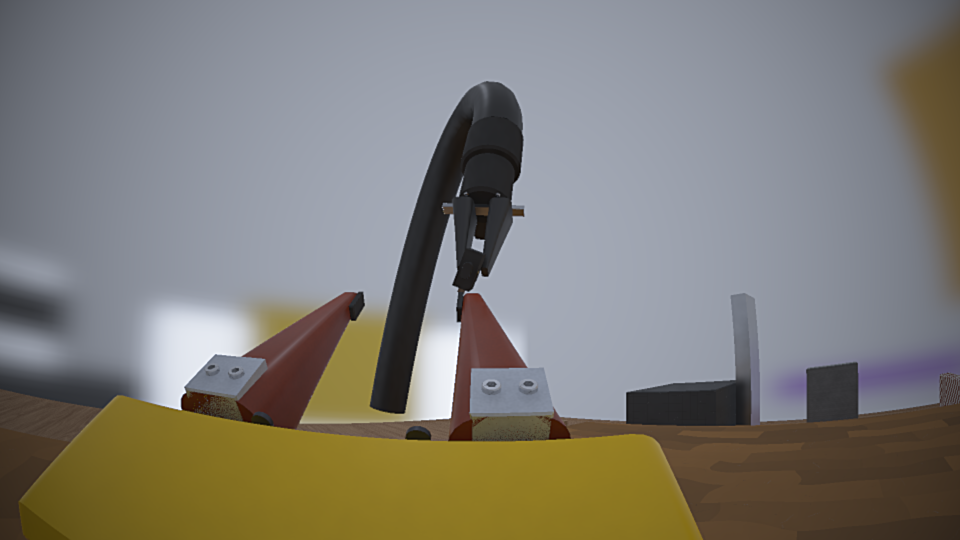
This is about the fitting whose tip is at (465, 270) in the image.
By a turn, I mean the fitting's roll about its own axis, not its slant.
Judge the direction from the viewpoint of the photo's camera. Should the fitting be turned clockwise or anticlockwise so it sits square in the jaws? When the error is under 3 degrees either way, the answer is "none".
Anticlockwise
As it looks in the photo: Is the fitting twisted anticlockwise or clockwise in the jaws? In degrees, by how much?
18.6 degrees clockwise
